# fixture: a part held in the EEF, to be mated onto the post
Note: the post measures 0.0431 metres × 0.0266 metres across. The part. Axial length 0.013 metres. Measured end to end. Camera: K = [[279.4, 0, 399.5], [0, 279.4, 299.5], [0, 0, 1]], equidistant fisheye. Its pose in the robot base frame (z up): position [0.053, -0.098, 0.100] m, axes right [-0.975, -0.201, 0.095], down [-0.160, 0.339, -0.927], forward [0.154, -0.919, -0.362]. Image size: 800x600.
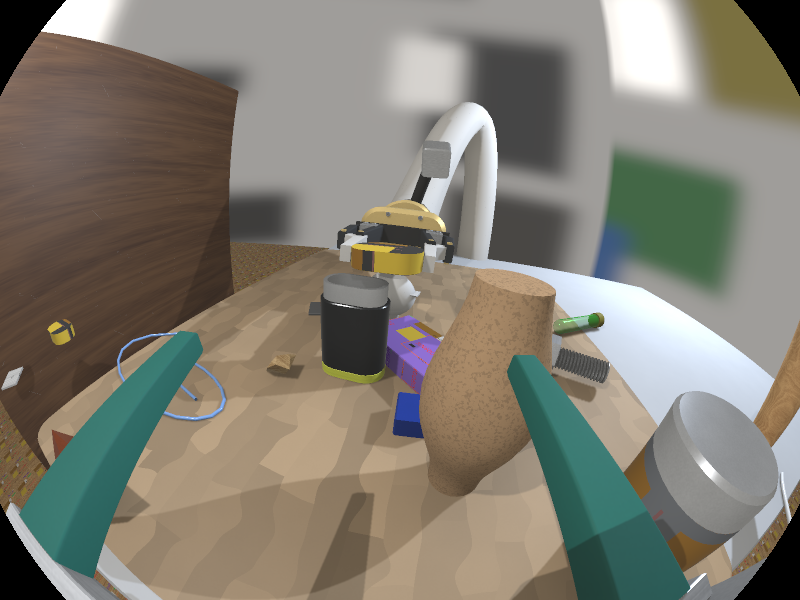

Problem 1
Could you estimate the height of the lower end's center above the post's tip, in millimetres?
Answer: 9.2 mm
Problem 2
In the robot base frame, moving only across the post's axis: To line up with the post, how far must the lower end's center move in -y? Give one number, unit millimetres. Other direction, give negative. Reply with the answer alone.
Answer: -10.0
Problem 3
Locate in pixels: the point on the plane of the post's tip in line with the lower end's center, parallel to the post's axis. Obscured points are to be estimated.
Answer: (385, 280)
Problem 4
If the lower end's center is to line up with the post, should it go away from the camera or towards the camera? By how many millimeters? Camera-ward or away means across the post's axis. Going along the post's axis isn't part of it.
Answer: towards, 4.8 mm
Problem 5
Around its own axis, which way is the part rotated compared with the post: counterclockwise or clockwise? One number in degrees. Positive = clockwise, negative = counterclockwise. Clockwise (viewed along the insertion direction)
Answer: 2
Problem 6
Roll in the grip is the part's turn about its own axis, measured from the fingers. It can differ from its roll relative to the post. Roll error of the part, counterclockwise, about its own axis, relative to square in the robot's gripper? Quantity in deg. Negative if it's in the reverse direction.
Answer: -8
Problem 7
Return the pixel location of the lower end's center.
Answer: (386, 267)
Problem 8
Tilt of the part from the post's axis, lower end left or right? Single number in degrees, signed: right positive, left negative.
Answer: 2
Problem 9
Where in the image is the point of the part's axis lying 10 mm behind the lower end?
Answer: (387, 252)
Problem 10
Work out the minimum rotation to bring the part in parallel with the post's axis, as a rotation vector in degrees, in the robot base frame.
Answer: [0, -2, 0]
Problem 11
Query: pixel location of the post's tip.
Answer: (355, 280)
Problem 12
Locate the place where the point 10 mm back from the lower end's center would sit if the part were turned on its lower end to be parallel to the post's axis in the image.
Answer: (387, 252)
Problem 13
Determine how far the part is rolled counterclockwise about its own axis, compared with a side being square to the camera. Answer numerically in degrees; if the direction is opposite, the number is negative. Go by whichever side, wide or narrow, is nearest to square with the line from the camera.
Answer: -15
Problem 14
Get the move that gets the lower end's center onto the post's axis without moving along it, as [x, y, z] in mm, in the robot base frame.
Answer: [17.4, 10.0, 0.0]
